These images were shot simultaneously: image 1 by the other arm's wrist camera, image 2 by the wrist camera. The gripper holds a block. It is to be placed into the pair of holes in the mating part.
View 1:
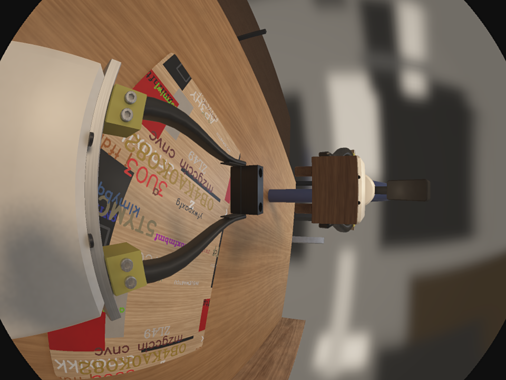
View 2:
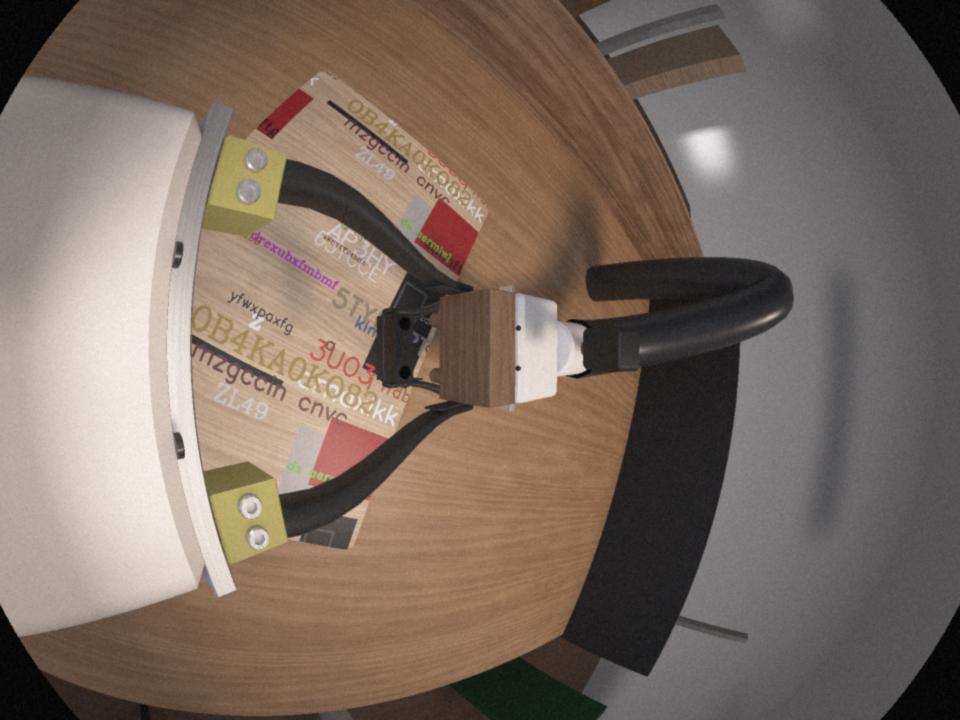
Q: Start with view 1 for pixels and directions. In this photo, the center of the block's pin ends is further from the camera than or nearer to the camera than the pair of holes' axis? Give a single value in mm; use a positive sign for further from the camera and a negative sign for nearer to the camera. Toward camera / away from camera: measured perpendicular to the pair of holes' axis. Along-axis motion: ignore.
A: 0.0
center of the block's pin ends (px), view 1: x=295, y=190
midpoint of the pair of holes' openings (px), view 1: x=260, y=189
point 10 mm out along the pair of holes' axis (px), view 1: x=272, y=189
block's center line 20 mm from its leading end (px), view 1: x=321, y=190
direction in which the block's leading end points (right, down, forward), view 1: [-0.91, 0.00, 0.41]
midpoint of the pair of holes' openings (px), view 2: x=404, y=347
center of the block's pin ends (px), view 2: x=434, y=347
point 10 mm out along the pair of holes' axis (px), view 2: x=414, y=347
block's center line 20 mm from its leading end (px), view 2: x=460, y=347
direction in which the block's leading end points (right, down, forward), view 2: [-0.70, -0.03, 0.71]
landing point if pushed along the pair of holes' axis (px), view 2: x=404, y=347
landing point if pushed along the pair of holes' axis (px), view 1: x=260, y=190

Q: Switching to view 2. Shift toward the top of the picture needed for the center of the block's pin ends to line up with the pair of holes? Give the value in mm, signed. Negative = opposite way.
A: 0.0

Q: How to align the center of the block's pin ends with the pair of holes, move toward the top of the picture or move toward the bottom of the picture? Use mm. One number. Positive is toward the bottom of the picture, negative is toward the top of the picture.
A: 0.0
